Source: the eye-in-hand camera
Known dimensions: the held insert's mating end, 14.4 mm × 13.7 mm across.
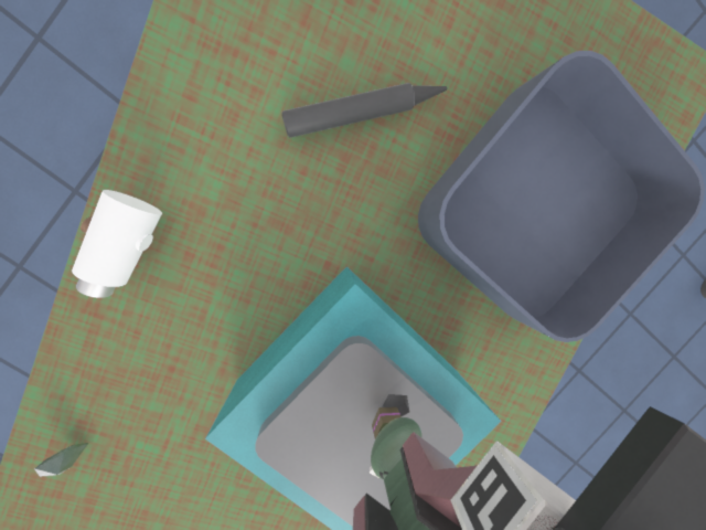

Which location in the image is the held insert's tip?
(386, 417)
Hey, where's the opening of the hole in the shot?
(395, 406)
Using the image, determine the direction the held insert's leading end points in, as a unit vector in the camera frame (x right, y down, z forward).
[-0.12, -0.23, 0.97]
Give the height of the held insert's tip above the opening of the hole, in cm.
0.36
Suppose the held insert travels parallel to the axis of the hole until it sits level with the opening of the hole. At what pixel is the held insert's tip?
(384, 412)
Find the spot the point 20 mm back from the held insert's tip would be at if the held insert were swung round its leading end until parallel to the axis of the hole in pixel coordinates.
(396, 450)
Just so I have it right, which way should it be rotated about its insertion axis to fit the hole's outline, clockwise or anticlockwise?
Clockwise
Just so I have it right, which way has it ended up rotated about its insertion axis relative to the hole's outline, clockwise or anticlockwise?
Anticlockwise
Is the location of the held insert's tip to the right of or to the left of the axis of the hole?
Left
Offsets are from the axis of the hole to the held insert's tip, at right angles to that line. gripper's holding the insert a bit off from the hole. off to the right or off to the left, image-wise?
to the left
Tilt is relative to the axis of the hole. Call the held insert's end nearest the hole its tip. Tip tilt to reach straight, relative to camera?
4.4° away from the camera.
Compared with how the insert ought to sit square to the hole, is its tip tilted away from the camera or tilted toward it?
Toward it
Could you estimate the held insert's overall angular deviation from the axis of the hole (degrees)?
4.4
